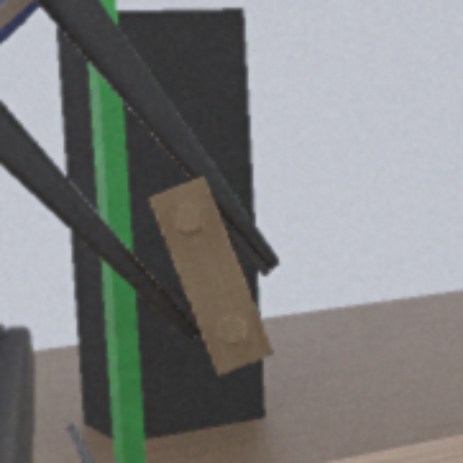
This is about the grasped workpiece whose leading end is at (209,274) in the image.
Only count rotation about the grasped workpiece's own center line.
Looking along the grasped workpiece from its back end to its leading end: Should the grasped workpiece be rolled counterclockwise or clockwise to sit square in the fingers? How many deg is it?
clockwise, 19 deg

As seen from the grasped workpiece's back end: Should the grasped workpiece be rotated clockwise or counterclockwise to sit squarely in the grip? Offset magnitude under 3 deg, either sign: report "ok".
clockwise

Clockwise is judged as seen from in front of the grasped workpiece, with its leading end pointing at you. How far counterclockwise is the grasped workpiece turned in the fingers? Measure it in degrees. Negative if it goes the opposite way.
-19
